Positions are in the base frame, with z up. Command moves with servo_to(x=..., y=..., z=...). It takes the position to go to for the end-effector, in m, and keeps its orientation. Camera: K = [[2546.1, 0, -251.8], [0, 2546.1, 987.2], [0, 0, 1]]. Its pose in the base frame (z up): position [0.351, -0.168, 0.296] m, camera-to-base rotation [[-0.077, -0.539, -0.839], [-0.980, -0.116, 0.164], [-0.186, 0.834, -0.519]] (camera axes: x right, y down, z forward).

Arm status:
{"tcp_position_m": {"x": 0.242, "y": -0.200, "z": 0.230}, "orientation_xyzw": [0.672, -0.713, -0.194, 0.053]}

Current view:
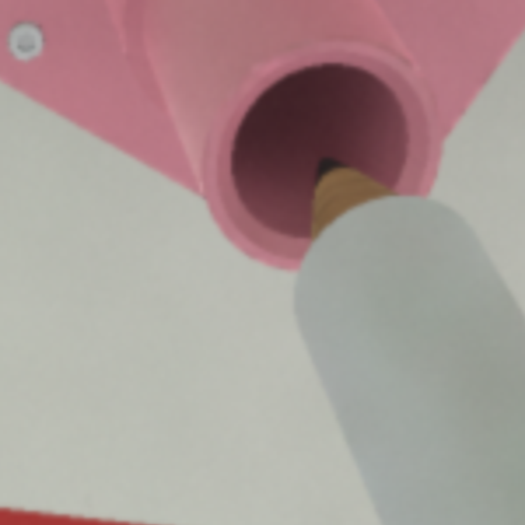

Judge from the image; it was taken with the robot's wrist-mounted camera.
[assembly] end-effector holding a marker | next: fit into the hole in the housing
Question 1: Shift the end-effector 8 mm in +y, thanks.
servo_to(x=0.242, y=-0.192, z=0.230)
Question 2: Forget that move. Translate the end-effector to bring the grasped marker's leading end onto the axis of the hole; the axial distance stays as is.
servo_to(x=0.242, y=-0.200, z=0.230)
